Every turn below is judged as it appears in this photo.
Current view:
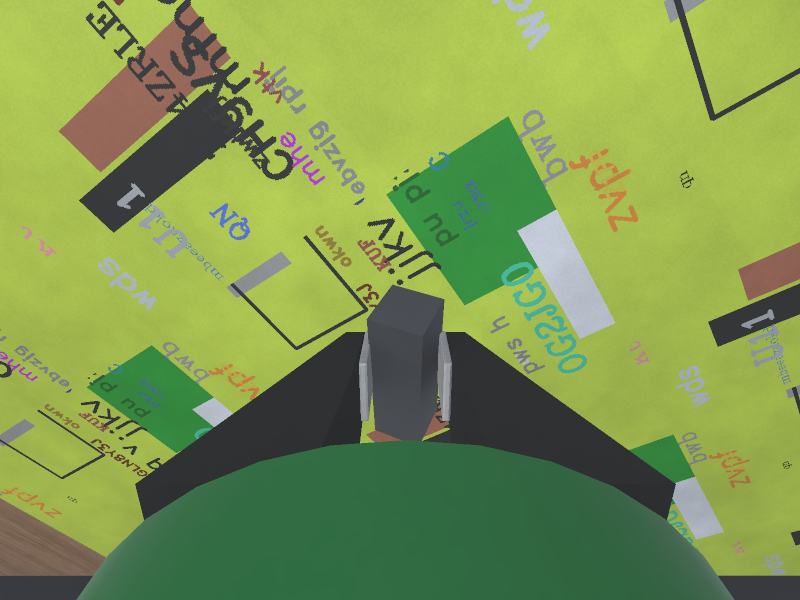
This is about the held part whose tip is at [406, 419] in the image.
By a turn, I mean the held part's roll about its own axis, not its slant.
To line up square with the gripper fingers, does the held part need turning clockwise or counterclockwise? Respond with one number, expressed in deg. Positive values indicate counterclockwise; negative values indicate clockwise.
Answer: 24
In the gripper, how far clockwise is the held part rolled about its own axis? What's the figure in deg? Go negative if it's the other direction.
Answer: 24
